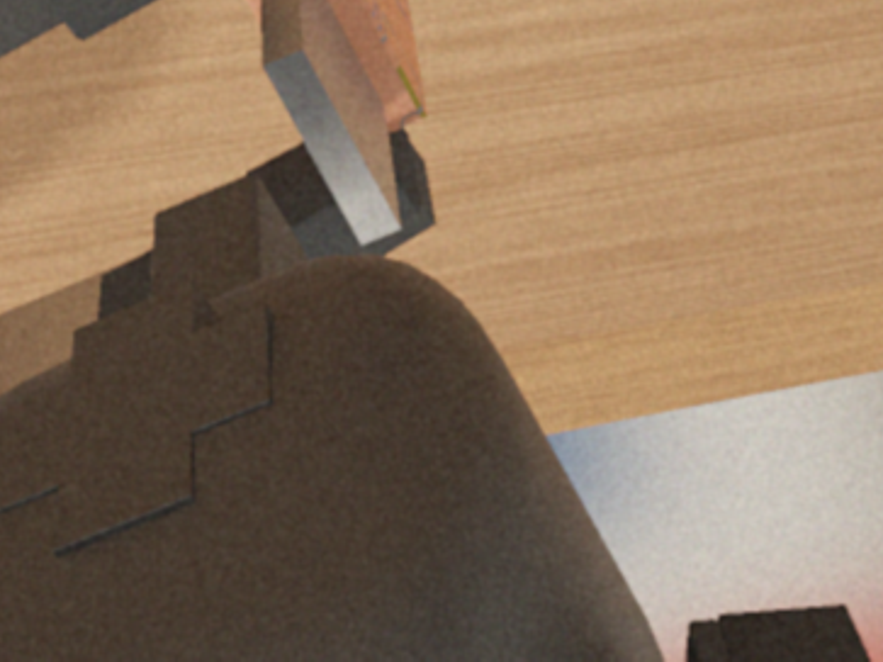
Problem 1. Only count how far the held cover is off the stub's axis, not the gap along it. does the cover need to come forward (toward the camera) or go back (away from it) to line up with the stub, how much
forward, 3.2 mm

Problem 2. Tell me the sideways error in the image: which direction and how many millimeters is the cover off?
Left, 5.9 mm
